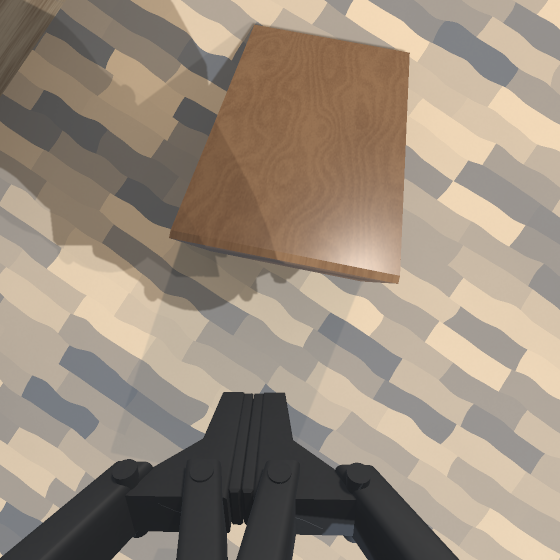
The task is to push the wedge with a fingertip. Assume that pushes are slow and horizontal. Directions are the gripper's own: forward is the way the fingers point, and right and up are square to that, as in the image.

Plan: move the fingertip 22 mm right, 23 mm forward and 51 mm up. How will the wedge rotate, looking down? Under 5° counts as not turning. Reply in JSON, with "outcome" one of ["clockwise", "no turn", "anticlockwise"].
{"outcome": "anticlockwise"}

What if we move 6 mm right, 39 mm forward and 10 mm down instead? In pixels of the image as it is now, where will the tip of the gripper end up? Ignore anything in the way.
(281, 353)
